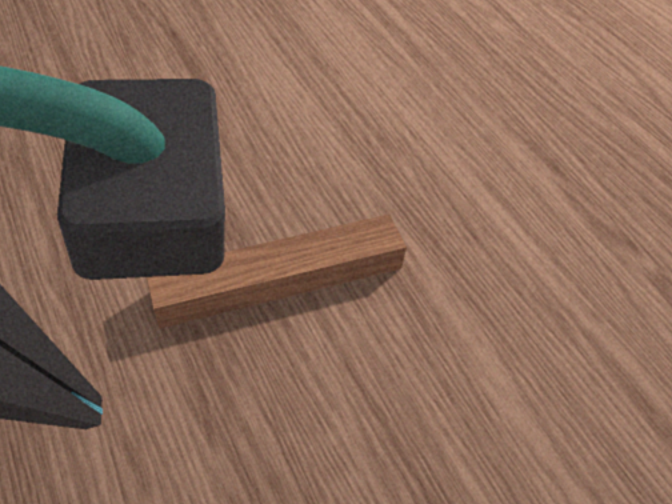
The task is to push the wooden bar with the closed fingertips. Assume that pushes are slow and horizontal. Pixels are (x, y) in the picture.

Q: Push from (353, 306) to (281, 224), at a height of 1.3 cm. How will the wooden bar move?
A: It slides, and turns counterclockwise by about 40° (seen from above).
